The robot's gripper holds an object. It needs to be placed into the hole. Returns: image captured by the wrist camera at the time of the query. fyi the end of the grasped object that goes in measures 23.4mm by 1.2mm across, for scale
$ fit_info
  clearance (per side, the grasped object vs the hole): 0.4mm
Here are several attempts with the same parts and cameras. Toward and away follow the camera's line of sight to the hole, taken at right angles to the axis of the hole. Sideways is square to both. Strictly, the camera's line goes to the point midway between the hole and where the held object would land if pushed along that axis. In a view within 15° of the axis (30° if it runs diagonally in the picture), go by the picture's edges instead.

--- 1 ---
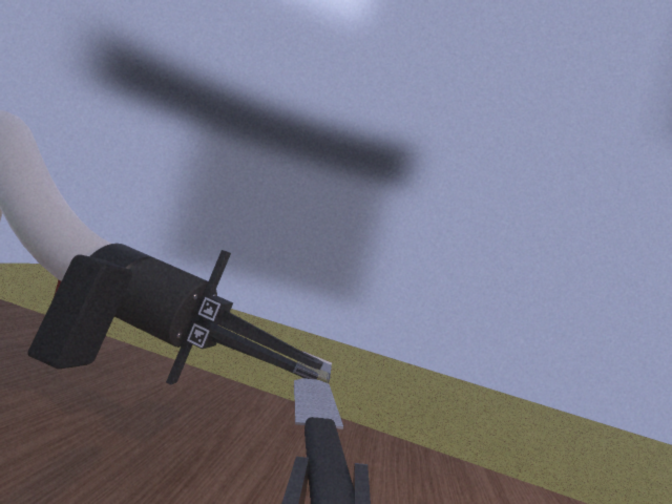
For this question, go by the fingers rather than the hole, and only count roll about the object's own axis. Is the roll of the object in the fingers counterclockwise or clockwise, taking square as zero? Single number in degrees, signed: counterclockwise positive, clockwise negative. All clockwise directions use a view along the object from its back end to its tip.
-3.7

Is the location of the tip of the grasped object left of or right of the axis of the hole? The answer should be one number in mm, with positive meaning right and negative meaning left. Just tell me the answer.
+0.4

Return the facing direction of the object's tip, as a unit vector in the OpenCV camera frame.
[-0.13, 0.05, 0.99]

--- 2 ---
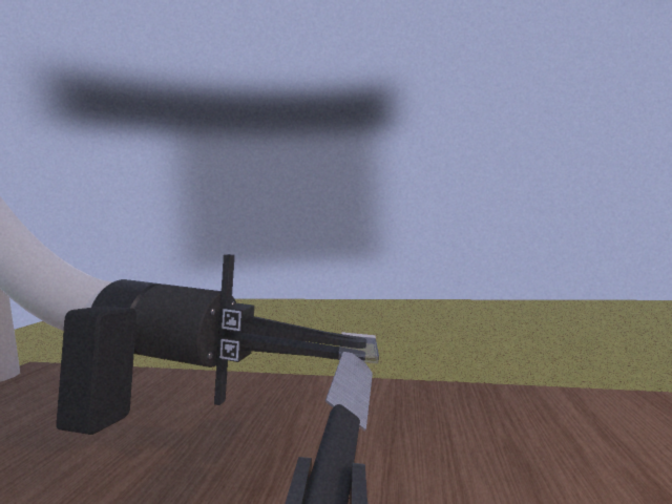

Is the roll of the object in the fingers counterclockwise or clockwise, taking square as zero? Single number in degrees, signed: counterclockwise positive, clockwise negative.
-30.6

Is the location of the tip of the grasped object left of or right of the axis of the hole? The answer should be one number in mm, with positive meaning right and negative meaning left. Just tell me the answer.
-0.1

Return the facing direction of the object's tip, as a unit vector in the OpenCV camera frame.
[0.15, -0.09, 0.98]

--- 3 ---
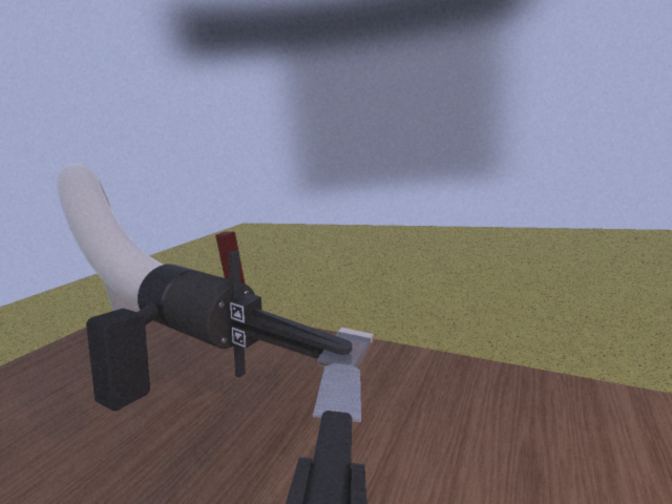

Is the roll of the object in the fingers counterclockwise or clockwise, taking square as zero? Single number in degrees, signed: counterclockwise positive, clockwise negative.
0.0

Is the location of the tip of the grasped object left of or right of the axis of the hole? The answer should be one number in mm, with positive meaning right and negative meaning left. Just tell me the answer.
+3.5

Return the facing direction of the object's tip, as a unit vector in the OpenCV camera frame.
[0.06, -0.04, 1.00]

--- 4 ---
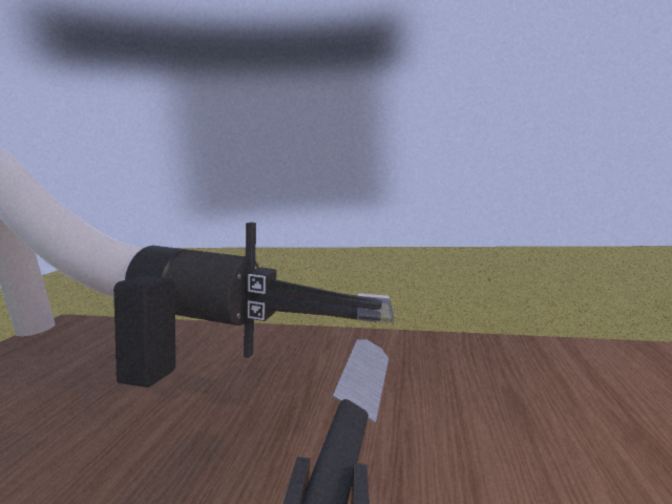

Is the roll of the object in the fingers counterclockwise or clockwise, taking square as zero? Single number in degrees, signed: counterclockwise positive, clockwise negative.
-23.5

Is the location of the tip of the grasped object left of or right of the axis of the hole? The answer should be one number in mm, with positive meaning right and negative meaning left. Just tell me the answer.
-2.6

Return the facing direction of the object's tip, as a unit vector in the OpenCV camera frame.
[0.24, -0.18, 0.95]

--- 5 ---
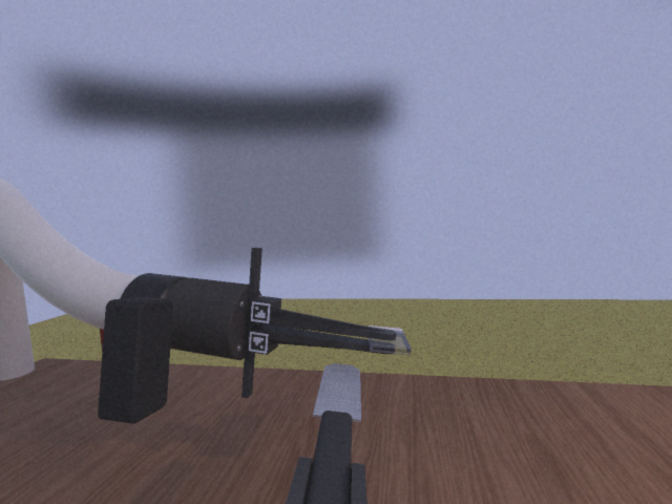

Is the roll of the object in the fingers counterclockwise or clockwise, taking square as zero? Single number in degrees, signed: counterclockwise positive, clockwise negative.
-0.5

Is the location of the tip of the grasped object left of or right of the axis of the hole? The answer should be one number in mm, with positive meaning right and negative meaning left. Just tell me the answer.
-33.2

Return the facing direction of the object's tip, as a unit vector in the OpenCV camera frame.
[0.06, -0.04, 1.00]

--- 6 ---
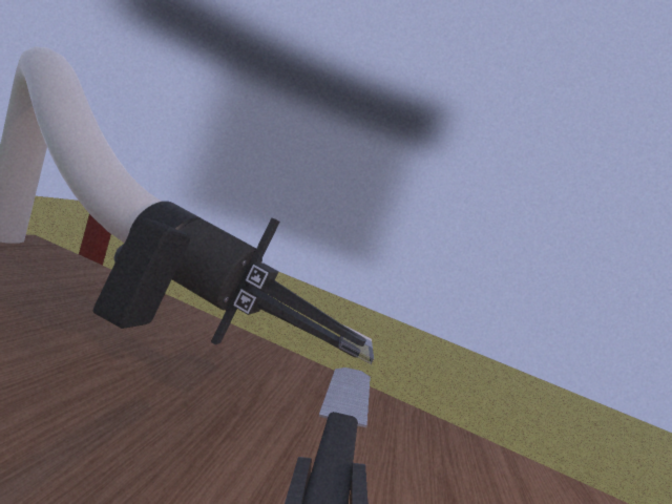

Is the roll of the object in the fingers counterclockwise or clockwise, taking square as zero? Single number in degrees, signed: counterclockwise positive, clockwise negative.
-5.5

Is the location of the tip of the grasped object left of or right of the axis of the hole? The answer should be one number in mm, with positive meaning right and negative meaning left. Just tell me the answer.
-1.8

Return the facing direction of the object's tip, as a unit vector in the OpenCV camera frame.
[0.12, -0.01, 0.99]

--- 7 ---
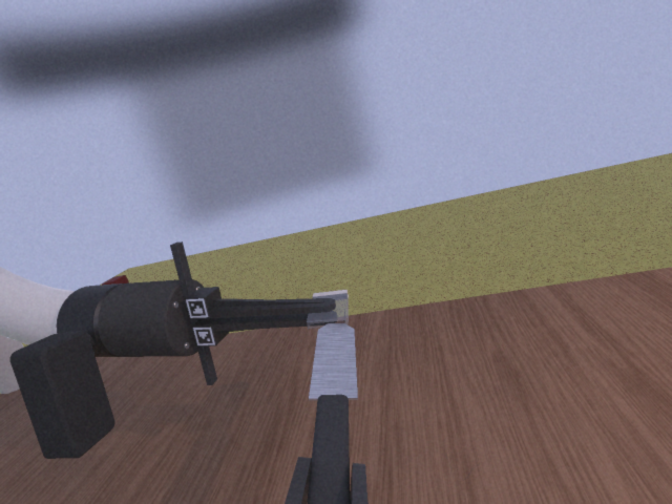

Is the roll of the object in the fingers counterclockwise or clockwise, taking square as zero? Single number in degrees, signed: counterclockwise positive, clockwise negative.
+5.1

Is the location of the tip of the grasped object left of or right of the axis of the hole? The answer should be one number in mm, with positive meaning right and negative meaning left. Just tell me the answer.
+6.1

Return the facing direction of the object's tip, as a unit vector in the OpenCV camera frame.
[0.02, -0.31, 0.95]
